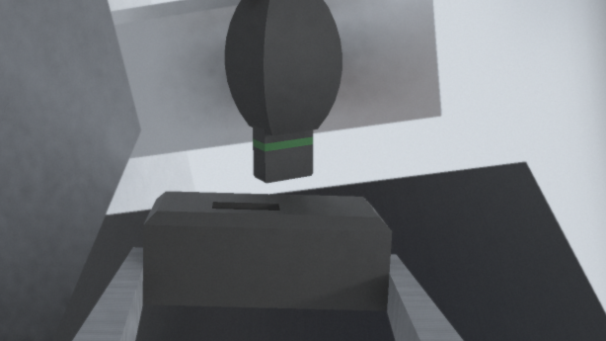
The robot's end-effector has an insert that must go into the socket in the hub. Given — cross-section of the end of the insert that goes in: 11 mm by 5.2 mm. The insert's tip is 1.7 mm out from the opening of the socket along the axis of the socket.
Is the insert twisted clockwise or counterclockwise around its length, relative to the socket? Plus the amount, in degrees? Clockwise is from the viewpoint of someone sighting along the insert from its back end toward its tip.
26 deg counterclockwise

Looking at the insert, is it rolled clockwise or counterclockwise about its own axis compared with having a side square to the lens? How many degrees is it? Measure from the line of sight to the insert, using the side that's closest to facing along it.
29 deg counterclockwise

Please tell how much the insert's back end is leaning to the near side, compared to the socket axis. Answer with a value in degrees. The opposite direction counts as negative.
7

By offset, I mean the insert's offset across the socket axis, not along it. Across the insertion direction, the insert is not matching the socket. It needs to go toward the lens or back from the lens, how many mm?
Toward the lens, 22.5 mm.

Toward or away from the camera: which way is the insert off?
Away from the camera

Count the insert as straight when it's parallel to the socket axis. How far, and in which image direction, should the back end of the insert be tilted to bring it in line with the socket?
3° to the right

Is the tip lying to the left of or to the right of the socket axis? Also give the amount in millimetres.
6.9 mm right

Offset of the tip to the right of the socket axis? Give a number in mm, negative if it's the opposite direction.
6.9
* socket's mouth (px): [246, 206]
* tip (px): [283, 176]
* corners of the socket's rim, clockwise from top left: [213, 201], [278, 203], [280, 210], [212, 208]
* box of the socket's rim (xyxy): [212, 201, 280, 210]
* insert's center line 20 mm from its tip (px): [282, 79]
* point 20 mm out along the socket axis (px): [249, 93]
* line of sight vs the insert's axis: 74 deg
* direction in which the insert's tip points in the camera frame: [0.02, 0.96, 0.29]
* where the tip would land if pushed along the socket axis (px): [283, 185]
